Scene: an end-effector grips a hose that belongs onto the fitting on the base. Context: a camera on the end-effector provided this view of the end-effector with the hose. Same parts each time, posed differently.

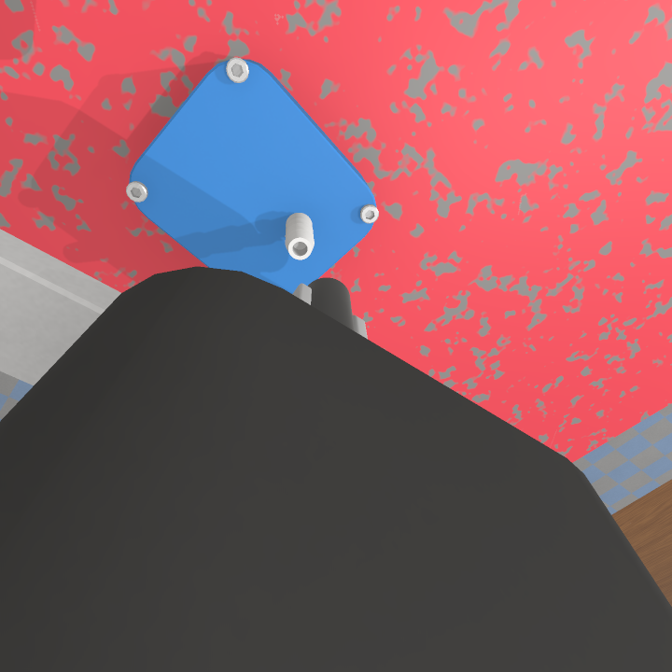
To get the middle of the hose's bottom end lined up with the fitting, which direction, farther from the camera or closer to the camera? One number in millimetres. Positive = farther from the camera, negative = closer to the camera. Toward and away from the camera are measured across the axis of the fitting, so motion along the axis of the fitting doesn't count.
-11.4

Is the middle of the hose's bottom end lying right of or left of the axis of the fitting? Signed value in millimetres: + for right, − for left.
6.3

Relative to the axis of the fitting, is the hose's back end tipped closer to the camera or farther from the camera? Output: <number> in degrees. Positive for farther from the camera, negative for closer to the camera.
-2
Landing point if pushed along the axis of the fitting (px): (323, 281)

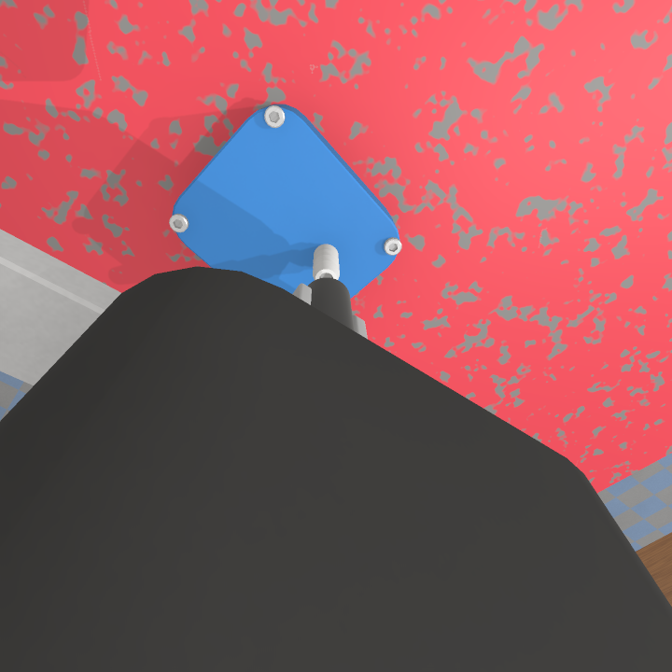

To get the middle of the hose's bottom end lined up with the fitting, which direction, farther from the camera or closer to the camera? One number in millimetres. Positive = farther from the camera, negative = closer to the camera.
0.0

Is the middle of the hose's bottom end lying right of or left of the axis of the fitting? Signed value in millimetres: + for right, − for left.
0.0

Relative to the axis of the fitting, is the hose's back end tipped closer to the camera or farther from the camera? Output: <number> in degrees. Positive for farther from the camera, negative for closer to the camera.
0
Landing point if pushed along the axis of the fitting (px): (326, 279)

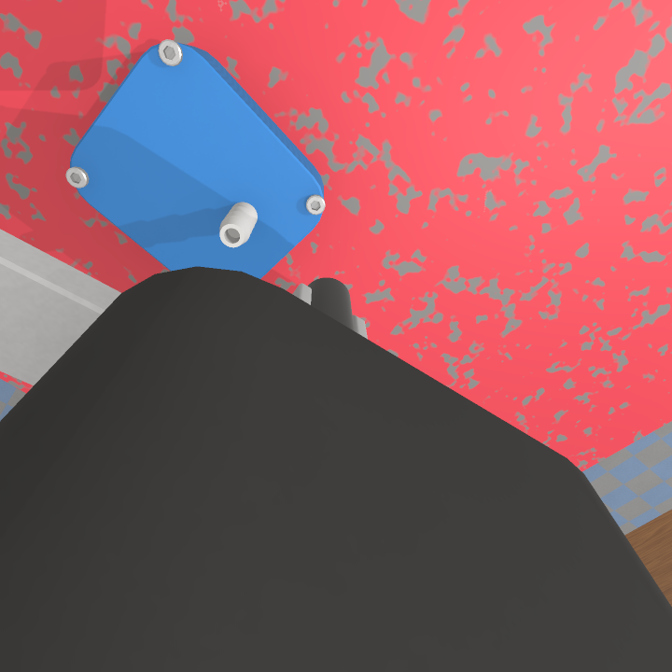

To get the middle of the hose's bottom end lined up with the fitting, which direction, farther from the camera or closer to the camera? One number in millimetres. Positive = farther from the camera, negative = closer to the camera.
-8.3

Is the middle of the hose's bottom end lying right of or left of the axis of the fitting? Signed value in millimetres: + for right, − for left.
30.2

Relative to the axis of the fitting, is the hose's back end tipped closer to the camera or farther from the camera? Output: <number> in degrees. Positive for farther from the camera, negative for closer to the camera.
0
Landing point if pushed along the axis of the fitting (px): (326, 287)

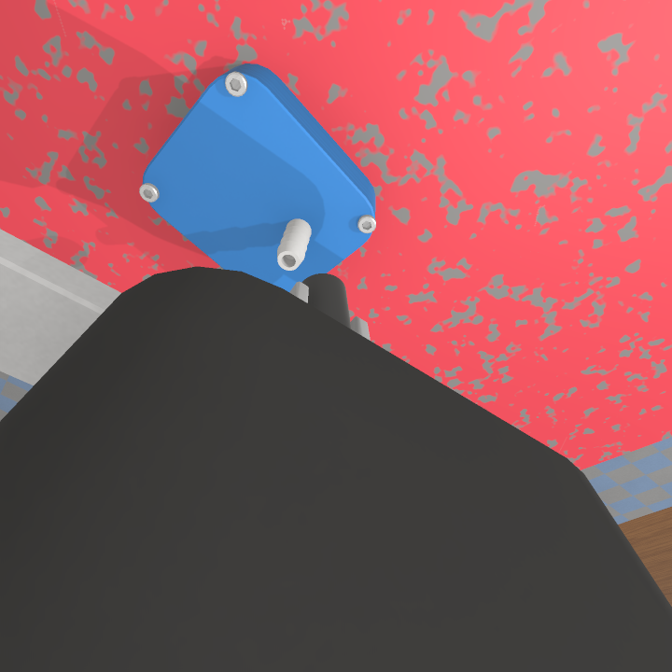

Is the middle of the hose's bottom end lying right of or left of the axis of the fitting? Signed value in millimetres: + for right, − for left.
11.9

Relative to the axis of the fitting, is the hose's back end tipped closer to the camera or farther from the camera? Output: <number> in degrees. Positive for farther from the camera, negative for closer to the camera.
3
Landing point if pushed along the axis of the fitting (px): (326, 266)

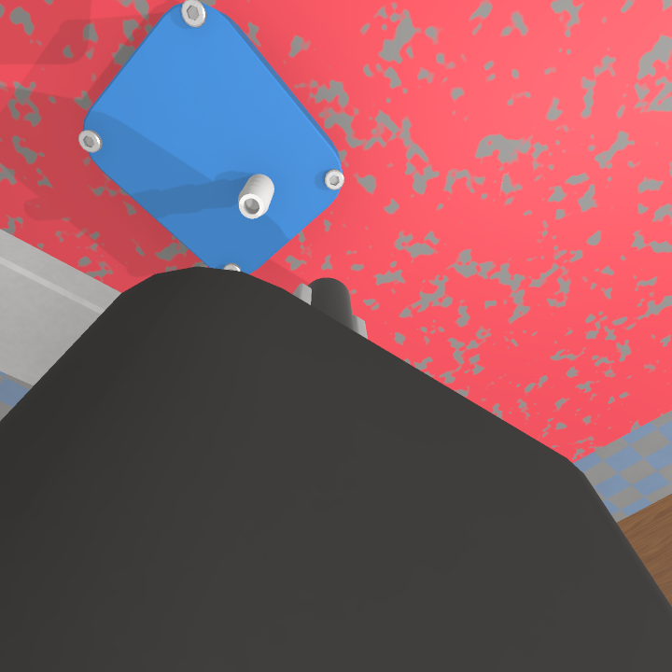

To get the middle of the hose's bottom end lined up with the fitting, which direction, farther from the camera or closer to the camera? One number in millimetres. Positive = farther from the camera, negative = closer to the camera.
-19.2

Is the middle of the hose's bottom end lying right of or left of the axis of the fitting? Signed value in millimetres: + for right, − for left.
25.2

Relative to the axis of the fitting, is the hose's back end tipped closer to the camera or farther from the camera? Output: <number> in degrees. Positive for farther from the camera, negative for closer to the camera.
-1
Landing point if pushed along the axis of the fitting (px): (326, 283)

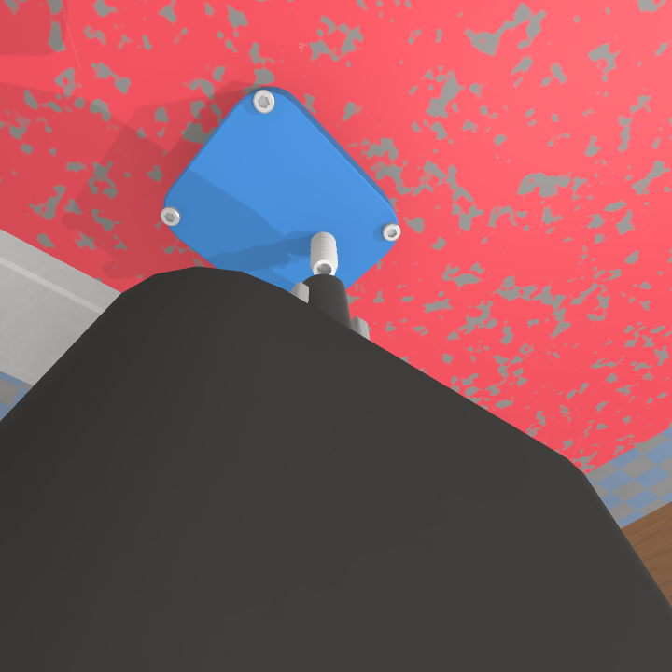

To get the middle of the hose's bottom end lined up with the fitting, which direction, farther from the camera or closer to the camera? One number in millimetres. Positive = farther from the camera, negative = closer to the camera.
-1.1

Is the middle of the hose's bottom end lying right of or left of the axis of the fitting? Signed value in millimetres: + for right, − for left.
-0.9

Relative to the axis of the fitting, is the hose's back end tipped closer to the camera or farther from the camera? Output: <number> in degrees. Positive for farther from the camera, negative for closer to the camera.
8
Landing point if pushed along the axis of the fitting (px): (321, 273)
